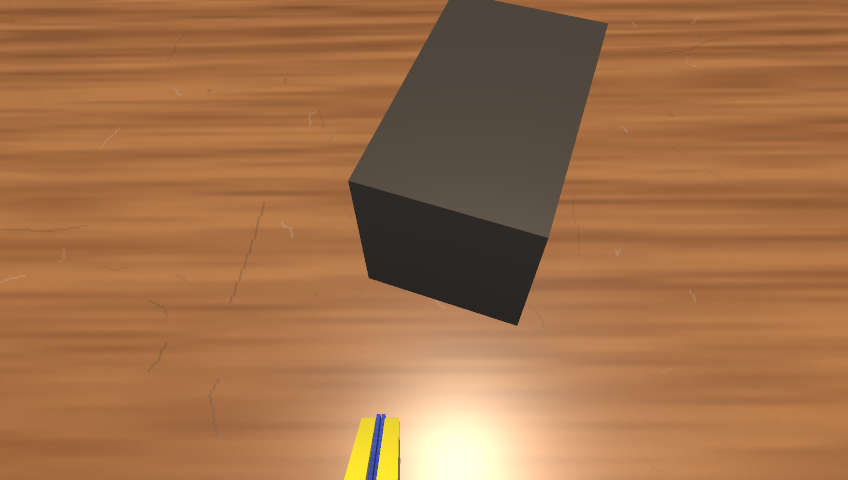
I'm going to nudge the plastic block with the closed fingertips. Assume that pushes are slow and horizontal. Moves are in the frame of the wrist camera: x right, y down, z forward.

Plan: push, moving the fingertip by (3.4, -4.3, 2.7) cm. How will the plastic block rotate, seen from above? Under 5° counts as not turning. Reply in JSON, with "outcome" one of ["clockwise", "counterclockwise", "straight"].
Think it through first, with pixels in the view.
The push goes from (382, 432) to (521, 227).
In the view, it goes mostly up.
The center of mass is at (484, 155). Projected to the push's height, it's at (481, 175).
The push's line passes right of the center of mass.
Pushing up, right of the center of mass, turns it counterclockwise.
Answer: {"outcome": "counterclockwise"}

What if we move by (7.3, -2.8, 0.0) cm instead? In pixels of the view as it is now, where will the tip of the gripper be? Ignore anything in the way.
(733, 297)

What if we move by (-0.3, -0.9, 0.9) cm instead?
(371, 376)

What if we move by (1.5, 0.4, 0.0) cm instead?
(452, 452)
